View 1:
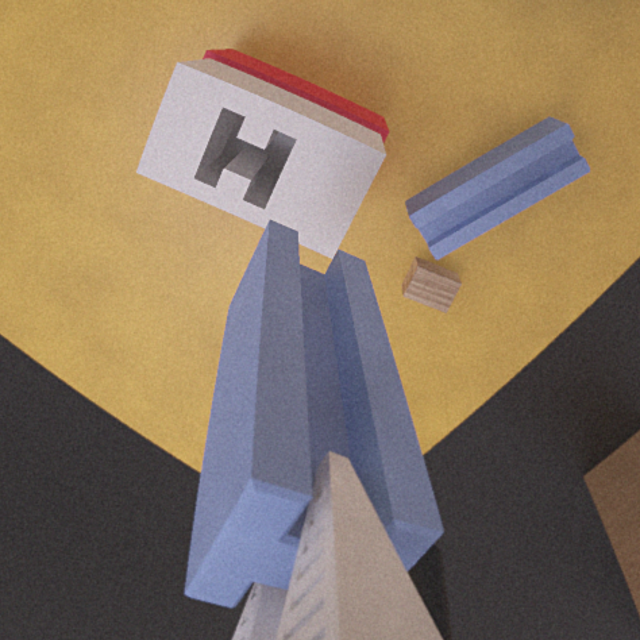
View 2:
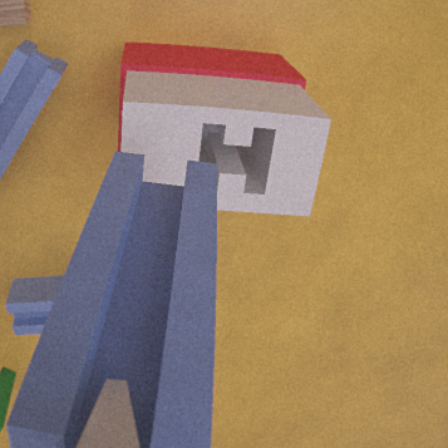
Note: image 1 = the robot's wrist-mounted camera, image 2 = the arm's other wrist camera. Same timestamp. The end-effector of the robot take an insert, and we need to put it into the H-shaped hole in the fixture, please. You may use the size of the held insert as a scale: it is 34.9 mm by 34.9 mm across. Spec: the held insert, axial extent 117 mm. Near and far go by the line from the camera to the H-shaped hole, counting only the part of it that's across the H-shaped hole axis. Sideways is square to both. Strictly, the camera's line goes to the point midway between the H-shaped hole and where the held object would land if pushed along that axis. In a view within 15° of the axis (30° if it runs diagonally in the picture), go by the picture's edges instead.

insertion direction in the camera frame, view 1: [0.04, -0.46, 0.89]
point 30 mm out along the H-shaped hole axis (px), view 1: (230, 173)
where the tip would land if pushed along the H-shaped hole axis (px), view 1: (311, 219)
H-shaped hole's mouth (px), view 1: (243, 159)
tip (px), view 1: (295, 282)
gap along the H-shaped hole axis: 72.1 mm
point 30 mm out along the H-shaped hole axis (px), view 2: (245, 187)
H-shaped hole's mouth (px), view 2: (235, 160)
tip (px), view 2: (161, 200)
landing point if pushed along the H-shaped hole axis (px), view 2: (157, 129)
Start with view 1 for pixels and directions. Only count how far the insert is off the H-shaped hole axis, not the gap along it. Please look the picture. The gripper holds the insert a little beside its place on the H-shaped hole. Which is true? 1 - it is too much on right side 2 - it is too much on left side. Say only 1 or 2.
1
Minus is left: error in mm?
39.8 mm
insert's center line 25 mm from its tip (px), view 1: (296, 317)
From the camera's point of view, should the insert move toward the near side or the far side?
Toward the near side.
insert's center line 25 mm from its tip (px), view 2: (154, 237)
